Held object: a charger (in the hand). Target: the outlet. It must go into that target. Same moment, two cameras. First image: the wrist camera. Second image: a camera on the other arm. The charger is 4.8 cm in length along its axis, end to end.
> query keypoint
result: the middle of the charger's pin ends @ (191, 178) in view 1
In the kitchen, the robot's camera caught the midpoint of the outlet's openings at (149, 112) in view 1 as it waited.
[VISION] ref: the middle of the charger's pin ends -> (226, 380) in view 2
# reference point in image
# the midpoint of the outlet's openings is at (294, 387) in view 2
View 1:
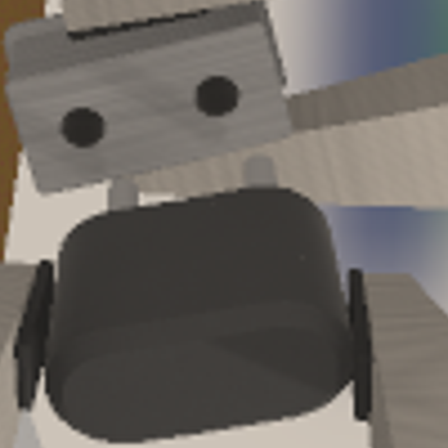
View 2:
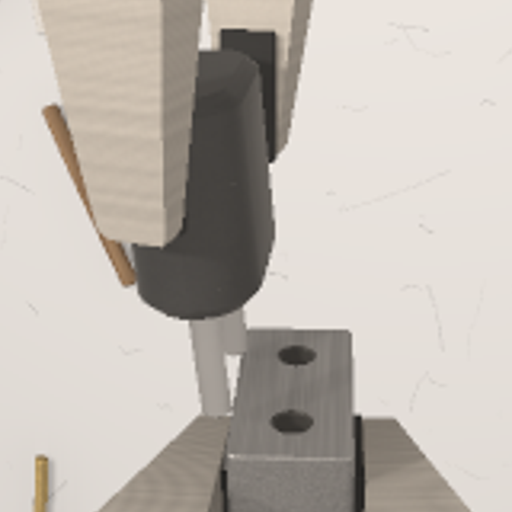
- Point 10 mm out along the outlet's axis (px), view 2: (293, 333)
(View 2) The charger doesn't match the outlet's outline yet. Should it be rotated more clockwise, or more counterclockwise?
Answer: It should be rotated more counterclockwise.
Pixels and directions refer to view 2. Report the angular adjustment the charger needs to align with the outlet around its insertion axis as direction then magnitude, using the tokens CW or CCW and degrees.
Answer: CCW 2
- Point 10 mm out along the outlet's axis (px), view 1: (152, 139)
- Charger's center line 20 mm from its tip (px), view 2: (211, 261)
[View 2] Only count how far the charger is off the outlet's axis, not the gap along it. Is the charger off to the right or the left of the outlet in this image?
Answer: The left
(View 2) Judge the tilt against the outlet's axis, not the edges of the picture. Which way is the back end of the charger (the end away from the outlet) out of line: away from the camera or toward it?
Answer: Away from the camera
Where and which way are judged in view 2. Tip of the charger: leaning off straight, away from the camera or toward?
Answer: Toward
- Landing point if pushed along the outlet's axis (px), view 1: (189, 170)
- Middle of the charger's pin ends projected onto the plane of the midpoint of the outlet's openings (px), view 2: (227, 396)
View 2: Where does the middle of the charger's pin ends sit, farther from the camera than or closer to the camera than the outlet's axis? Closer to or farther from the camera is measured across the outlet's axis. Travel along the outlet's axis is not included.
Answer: Closer
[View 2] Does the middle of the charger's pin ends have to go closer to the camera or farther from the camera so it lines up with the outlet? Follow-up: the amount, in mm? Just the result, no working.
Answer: 2.3 mm farther
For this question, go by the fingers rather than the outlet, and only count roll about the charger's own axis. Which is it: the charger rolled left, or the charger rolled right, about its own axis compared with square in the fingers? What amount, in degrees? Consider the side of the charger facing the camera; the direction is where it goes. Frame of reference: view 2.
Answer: 12° right
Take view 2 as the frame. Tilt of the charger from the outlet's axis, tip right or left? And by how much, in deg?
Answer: 5° right
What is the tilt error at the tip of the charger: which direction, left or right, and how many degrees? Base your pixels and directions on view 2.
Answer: Right, 5°
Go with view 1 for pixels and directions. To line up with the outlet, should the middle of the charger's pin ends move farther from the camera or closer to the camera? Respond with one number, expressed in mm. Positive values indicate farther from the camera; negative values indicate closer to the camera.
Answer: -9.4
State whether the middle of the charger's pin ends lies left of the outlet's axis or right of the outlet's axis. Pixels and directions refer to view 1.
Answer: Right
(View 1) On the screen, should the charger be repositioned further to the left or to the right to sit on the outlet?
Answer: It should be repositioned further to the left.
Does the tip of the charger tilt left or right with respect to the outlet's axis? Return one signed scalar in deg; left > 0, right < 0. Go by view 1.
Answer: -3
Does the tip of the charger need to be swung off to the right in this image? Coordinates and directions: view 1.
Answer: No.
